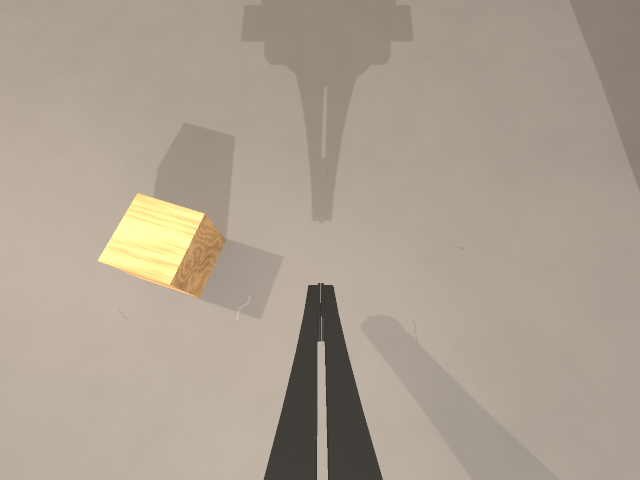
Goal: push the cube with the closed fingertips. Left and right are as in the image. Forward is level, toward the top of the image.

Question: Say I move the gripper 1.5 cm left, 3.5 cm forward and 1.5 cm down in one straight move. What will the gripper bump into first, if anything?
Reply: Nothing

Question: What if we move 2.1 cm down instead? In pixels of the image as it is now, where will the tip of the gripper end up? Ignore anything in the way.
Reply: (320, 301)
